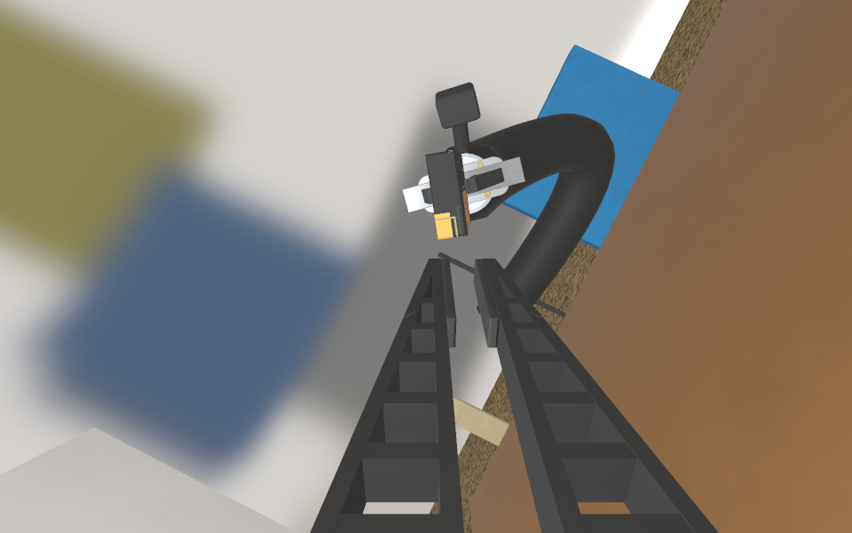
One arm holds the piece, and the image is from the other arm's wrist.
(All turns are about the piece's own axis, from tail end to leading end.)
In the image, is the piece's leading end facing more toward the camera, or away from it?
Toward

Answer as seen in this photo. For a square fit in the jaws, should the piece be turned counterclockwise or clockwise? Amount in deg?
Counterclockwise, 6 degrees

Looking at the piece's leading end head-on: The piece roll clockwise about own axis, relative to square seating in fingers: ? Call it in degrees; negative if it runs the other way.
6

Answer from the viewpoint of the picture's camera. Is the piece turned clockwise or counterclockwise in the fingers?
Clockwise
